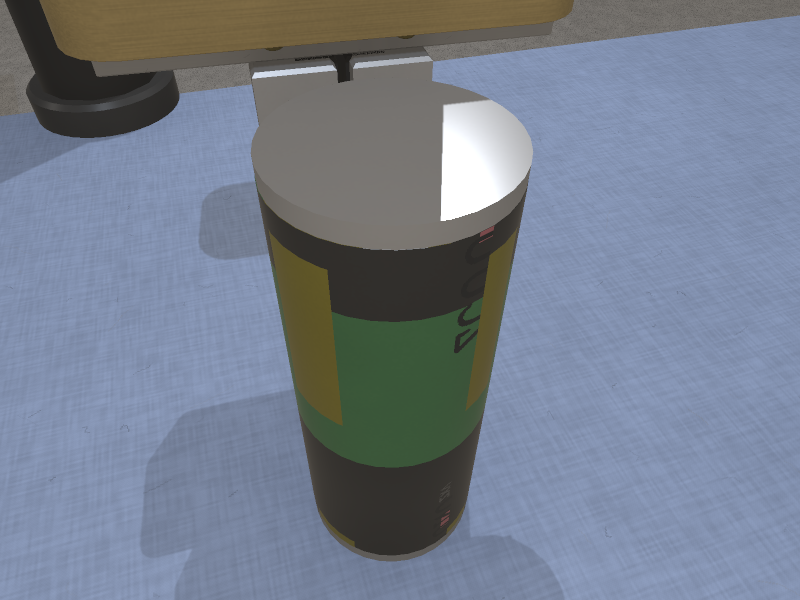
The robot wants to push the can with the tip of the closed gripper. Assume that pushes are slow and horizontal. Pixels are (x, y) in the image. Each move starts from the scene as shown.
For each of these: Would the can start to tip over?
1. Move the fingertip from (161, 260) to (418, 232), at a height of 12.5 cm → Yes.
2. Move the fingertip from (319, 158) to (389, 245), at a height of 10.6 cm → Yes.
